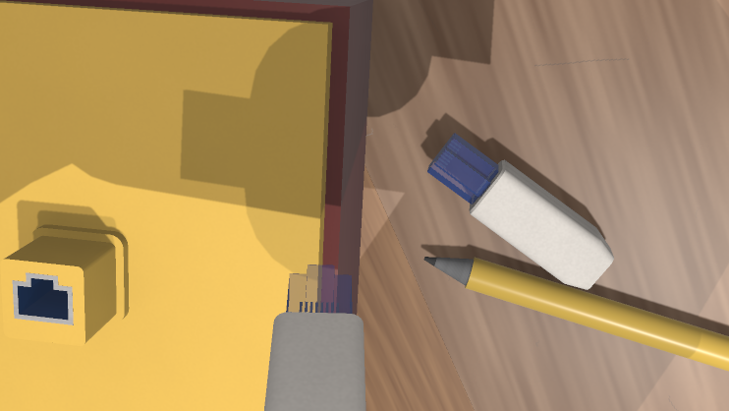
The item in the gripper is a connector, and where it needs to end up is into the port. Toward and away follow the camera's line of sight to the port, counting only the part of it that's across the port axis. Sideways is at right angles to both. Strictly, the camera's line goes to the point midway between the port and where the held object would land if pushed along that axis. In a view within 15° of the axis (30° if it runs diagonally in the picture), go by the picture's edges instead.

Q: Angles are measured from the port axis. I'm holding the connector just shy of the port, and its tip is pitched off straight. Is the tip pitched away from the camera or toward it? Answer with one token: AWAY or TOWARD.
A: TOWARD
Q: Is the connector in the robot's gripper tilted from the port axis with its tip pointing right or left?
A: Left
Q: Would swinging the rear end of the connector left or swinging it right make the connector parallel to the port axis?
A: Left
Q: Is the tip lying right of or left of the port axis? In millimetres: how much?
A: Right, 39 mm
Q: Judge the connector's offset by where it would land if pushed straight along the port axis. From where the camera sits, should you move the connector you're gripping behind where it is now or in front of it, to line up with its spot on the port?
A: Behind
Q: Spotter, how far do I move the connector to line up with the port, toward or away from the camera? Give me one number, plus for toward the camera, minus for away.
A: -57 mm
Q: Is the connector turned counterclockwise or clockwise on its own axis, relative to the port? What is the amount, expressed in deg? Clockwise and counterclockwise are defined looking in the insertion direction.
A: Clockwise, 2°
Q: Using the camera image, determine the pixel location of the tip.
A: [320, 287]
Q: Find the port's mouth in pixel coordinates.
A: [43, 302]
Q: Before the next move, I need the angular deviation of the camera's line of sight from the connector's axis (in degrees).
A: 40°
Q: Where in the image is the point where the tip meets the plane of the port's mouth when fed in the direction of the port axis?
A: [337, 253]
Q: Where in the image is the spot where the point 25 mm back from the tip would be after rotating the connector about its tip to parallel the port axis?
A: [288, 347]
